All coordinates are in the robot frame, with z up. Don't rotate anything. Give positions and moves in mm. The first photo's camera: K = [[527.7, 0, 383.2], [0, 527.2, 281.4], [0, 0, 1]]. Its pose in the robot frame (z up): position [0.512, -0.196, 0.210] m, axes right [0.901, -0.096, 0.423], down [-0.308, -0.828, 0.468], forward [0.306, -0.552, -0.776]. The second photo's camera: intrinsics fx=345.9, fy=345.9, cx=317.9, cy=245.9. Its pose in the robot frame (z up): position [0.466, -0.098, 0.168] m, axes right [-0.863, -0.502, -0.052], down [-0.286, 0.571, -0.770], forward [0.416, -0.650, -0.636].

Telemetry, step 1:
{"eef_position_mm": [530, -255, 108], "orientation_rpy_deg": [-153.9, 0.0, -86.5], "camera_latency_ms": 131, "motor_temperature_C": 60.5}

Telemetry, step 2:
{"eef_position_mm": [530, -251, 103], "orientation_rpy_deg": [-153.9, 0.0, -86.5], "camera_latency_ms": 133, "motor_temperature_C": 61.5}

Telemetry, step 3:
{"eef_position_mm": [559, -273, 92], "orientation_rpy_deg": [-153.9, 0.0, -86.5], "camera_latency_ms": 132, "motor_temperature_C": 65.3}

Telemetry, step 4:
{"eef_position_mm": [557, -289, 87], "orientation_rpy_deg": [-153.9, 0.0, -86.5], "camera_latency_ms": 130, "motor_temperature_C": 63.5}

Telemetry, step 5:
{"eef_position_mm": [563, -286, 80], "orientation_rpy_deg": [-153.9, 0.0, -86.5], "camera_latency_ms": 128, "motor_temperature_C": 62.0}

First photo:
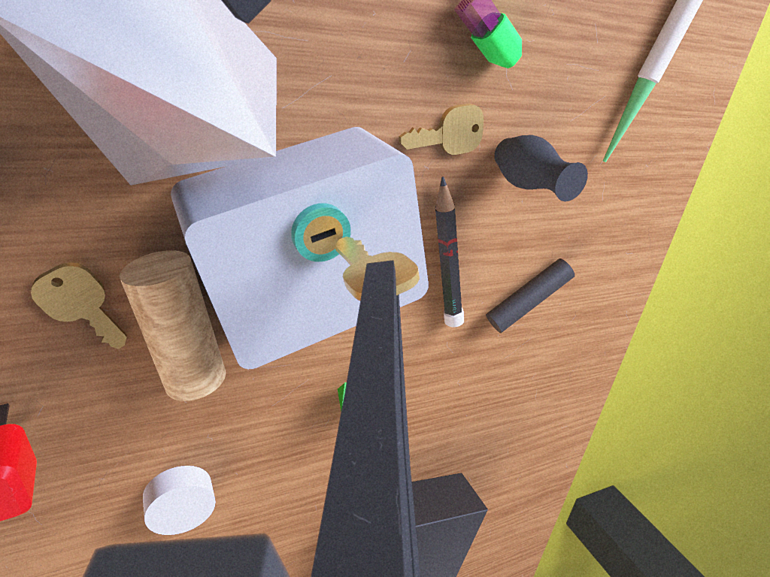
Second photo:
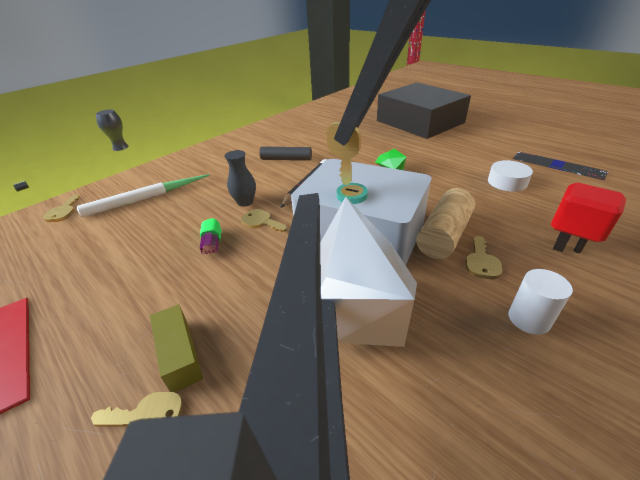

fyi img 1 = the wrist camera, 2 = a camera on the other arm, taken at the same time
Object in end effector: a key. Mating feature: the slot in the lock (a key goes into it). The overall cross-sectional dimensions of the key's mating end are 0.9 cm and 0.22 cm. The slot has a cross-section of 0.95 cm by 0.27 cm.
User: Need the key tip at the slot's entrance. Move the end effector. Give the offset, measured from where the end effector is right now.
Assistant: [-7, 3, -2]

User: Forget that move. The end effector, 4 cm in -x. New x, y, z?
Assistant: [523, -286, 80]
